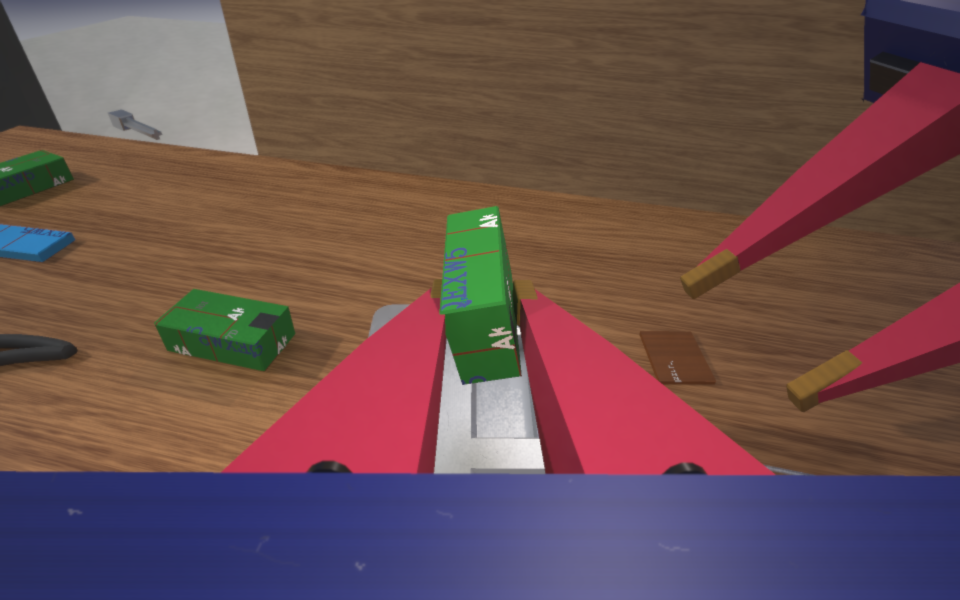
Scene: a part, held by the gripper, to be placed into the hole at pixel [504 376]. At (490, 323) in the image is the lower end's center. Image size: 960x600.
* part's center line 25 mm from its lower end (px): (473, 255)
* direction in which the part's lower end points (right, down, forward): [0.20, 0.77, 0.61]
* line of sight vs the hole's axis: 44°
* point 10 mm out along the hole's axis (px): (505, 357)
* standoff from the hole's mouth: 41.0 mm
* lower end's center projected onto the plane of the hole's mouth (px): (486, 412)
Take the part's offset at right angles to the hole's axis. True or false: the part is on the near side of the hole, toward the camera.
True
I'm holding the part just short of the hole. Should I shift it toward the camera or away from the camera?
I should shift it away from the camera.
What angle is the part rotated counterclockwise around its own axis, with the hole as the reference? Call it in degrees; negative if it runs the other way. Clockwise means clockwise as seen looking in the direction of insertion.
0
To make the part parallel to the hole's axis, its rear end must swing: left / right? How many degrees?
right, 13°
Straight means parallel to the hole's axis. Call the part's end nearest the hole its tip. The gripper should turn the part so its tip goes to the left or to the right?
So the tip goes to the left.
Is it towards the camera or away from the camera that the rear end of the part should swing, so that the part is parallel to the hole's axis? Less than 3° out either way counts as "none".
none
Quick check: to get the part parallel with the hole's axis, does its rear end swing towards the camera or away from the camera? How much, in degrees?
away, 1°
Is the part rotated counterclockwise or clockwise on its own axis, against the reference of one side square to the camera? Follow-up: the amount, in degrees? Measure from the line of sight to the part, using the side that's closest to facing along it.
clockwise, 8°
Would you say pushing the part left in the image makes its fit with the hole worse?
Yes
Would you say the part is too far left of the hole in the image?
Yes
